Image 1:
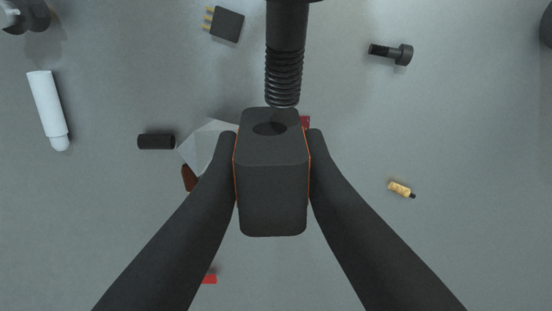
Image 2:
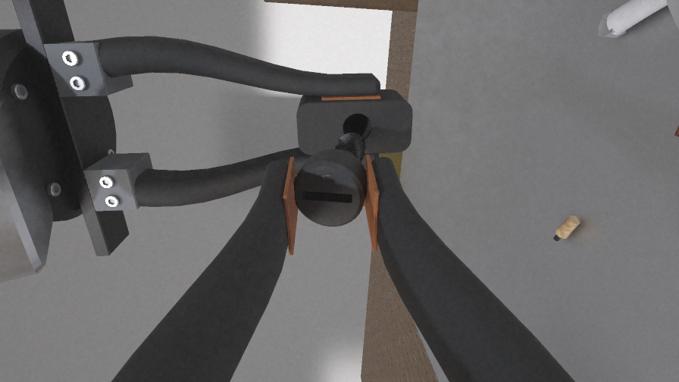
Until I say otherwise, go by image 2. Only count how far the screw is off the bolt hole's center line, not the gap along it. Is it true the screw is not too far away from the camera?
No
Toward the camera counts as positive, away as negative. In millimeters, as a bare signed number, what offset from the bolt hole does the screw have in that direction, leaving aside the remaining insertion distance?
-3
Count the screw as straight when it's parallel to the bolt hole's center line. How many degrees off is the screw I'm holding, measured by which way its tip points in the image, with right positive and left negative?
14°
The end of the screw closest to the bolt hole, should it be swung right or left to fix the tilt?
It should be swung left.
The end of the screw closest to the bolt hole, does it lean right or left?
It leans right.
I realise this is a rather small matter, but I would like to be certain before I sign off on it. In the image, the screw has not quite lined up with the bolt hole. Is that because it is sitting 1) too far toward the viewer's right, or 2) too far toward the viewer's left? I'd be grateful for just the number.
2
